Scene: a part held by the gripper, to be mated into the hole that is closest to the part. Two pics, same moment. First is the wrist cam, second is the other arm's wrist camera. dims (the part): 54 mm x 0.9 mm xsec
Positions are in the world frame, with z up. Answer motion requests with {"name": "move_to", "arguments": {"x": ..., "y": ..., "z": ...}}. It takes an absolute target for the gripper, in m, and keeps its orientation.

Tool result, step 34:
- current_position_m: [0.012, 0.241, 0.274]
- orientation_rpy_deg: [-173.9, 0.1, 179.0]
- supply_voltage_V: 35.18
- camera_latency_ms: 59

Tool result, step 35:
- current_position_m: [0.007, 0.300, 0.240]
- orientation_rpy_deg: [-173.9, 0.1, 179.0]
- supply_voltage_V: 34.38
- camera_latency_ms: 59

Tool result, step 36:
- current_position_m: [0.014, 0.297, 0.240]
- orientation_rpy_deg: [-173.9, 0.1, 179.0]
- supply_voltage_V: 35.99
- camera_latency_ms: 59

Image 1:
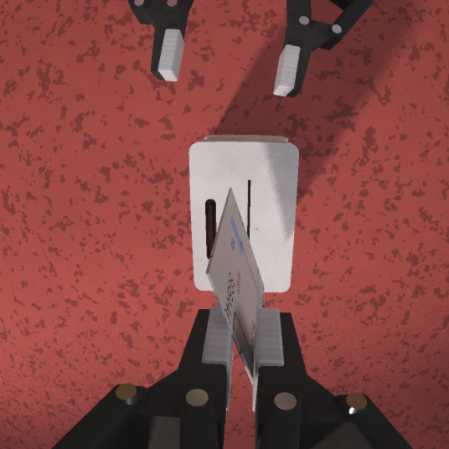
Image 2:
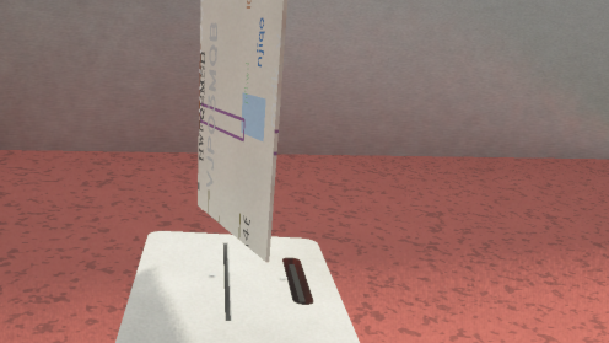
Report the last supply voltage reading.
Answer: 35.99 V
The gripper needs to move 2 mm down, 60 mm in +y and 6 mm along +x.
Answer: {"name": "move_to", "arguments": {"x": 0.020, "y": 0.357, "z": 0.238}}
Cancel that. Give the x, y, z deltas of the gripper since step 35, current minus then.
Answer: [0.007, -0.003, 0.000]
